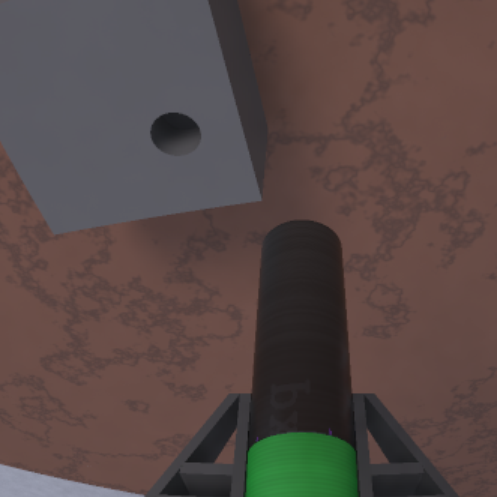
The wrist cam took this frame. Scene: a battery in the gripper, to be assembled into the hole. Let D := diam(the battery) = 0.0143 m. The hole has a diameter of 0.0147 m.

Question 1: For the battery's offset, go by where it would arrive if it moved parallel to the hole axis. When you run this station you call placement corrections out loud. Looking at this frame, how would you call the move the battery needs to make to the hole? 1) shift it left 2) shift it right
1

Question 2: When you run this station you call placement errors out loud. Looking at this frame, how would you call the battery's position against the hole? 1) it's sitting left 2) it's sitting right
2

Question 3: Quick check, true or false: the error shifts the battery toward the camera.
True

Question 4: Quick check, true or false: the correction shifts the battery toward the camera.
False

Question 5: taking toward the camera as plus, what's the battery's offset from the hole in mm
+20.8 mm
